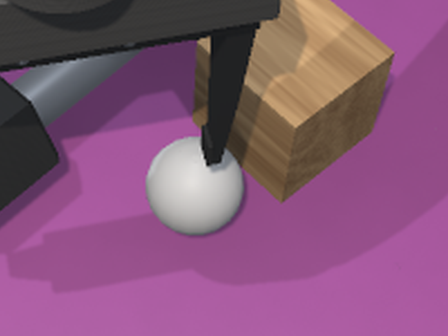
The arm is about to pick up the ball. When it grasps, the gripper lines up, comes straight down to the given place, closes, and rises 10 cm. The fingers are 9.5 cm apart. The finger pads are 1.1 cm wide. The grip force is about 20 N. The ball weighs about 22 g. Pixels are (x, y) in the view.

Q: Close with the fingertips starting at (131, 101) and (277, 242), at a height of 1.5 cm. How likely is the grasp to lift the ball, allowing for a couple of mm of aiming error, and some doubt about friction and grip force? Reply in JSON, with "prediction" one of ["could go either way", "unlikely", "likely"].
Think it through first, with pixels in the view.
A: Way in: clear.
The fingers overlap it by 2.5 cm from their tips.
Width at the pads: 3.8 cm
Once gripped, the pads press on it about 20° from head-on.
Weight: about 22 g
Center of mass: (194, 186), 1.0 cm horizontally from the middle of where it's gripped
The pads can hold that.
Answer: {"prediction": "likely"}
